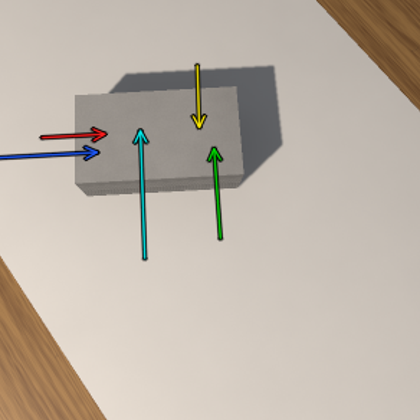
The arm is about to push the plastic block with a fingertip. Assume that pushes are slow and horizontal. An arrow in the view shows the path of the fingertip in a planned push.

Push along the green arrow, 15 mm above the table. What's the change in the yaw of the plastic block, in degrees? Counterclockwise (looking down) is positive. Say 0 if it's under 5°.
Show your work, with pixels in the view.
The push goes from (220, 238) to (214, 148).
In the view, it goes mostly up.
The center of mass is at (159, 143).
The push's line passes right of the center of mass.
Pushing up, right of the center of mass, turns it counterclockwise.
Answer: 34
